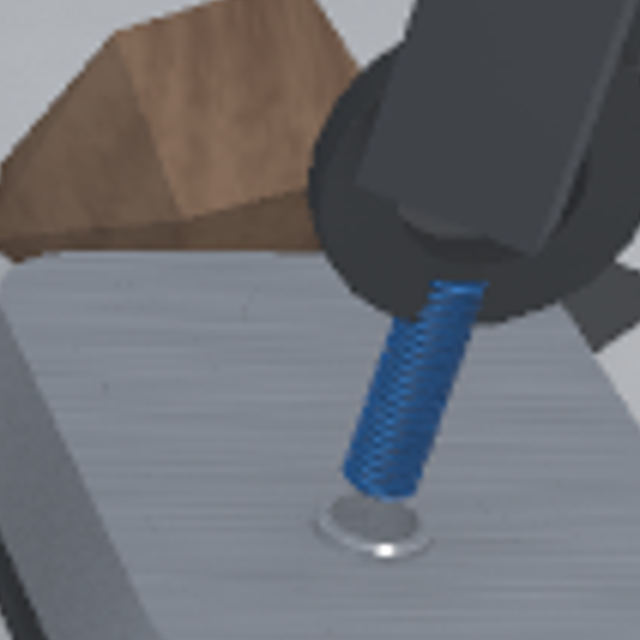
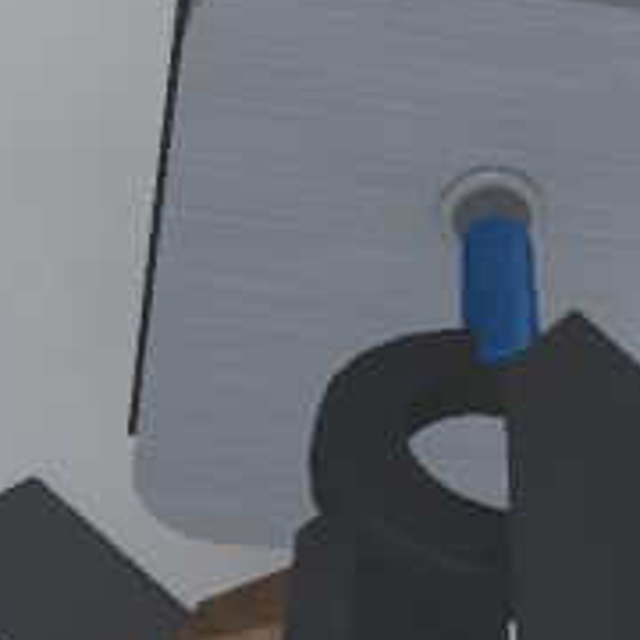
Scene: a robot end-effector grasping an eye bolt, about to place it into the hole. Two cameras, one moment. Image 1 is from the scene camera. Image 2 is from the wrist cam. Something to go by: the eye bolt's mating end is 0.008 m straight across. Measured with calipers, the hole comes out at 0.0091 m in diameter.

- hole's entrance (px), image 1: (375,517)
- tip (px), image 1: (379,479)
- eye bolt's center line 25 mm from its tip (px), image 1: (450,273)
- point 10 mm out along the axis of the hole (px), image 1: (394,432)
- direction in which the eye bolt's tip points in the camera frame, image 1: [-0.18, 0.77, 0.61]
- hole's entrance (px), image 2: (491,219)
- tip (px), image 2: (496,244)
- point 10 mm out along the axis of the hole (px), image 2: (498,273)
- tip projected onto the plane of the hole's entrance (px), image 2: (493,222)
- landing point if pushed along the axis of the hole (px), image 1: (371,514)
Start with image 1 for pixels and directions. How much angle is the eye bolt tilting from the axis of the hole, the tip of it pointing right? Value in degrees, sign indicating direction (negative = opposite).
-5
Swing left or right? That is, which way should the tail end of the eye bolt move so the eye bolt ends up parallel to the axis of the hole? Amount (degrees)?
left, 5 degrees
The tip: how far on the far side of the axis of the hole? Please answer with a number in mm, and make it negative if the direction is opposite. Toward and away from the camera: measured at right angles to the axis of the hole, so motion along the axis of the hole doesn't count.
0.3
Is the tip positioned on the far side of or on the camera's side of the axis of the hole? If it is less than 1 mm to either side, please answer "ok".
ok
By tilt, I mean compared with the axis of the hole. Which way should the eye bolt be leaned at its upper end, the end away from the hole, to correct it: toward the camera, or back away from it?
Back away from it
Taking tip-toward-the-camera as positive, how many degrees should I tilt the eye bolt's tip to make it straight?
3 degrees
